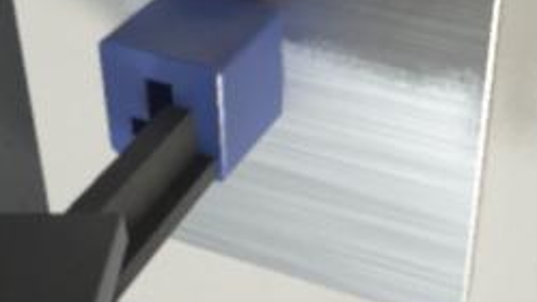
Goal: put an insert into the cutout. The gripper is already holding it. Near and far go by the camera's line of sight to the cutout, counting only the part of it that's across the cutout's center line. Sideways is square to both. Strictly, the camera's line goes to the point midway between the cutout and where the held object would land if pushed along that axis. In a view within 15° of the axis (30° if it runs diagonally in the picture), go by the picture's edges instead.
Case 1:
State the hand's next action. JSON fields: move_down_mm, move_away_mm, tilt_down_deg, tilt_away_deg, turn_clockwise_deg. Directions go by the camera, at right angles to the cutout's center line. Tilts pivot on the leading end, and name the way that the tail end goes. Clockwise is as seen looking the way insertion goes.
{"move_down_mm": -6.1, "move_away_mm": -0.2, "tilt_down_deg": -2, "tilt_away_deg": 1, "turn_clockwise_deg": 2}
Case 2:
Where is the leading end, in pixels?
(182, 137)
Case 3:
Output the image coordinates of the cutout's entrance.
(161, 113)
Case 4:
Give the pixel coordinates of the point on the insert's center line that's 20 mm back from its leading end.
(127, 199)
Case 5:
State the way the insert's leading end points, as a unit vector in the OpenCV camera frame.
[0.36, -0.51, 0.78]
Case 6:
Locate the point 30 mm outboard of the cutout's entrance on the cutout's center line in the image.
(65, 205)
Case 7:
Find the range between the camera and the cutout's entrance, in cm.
20.0 cm
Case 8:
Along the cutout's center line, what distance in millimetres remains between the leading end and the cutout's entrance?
0.4 mm
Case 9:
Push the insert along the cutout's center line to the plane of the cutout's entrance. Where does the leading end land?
(184, 136)
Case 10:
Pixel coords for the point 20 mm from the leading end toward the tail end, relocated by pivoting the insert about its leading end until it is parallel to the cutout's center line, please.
(123, 198)
